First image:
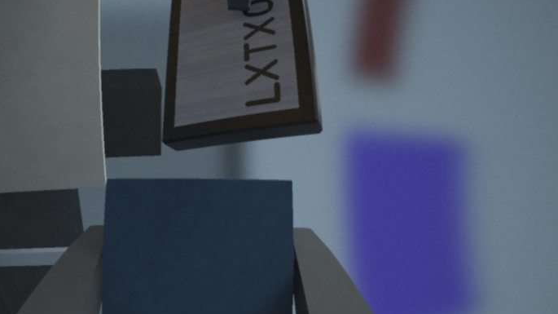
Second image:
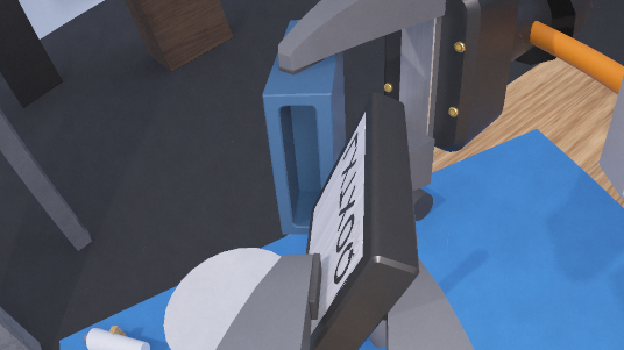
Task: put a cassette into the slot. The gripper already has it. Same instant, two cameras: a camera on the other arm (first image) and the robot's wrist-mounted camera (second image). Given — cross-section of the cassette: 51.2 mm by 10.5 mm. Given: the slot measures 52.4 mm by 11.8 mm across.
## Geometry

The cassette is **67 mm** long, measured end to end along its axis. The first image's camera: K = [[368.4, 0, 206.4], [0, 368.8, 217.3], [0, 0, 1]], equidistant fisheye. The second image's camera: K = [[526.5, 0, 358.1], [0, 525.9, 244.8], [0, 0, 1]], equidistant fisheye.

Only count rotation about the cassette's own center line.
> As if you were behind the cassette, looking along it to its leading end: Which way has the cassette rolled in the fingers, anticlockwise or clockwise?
clockwise
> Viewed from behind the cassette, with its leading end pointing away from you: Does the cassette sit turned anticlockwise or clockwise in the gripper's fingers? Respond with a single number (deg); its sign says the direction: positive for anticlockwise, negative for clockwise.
-24.6
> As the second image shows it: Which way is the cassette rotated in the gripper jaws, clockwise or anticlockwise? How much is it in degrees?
24.6 degrees clockwise
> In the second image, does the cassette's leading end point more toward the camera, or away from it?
away
